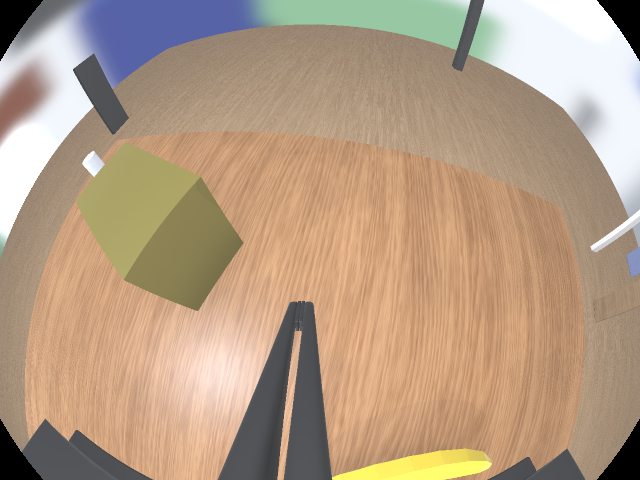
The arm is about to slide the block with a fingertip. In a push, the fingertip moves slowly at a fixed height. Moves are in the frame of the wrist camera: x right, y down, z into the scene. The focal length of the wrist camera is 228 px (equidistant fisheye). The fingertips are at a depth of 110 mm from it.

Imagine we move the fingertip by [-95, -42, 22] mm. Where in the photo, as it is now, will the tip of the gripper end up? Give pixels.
[167, 225]

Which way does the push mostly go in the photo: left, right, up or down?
left

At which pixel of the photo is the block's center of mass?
[151, 221]

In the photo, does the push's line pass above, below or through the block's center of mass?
Through it

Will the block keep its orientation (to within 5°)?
Yes

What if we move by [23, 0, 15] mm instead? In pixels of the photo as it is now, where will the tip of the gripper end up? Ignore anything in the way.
[345, 297]

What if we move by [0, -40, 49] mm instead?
[306, 229]

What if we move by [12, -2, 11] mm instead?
[324, 296]

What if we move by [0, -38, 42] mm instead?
[306, 231]

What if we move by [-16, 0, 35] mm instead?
[282, 289]

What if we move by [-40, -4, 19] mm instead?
[238, 287]

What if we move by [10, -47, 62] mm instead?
[320, 221]
